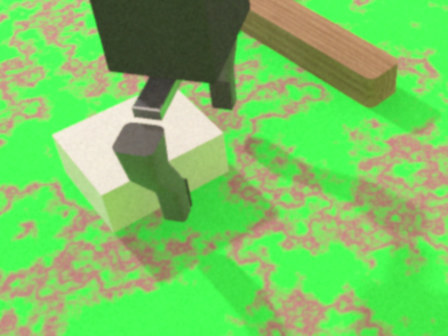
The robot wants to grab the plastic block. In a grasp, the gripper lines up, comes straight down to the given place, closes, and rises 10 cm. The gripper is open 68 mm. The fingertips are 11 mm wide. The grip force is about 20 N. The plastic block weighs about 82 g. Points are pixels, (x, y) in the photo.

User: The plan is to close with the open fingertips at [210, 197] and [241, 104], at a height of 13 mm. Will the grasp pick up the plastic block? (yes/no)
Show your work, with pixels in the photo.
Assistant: Way in: clear.
The fingers overlap it by 14 mm from their tips.
They only catch its edge, so the first finger pushes it aside.
Answer: no
